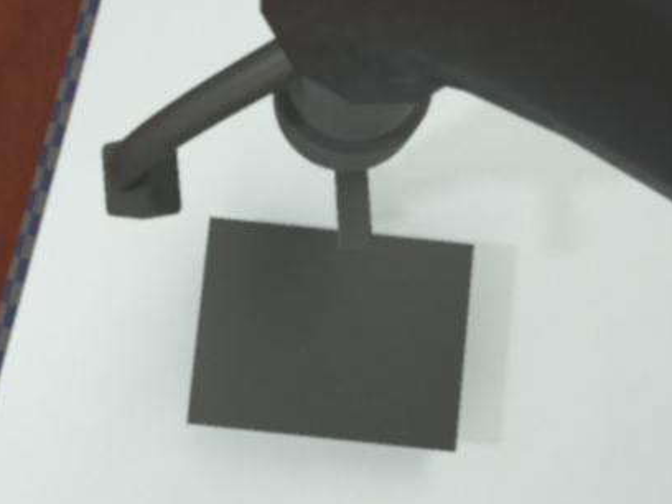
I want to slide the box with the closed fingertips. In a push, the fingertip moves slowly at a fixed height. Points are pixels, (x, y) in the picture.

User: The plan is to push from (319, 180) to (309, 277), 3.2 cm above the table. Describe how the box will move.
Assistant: It slides, and turns counterclockwise by about 10° (seen from above).
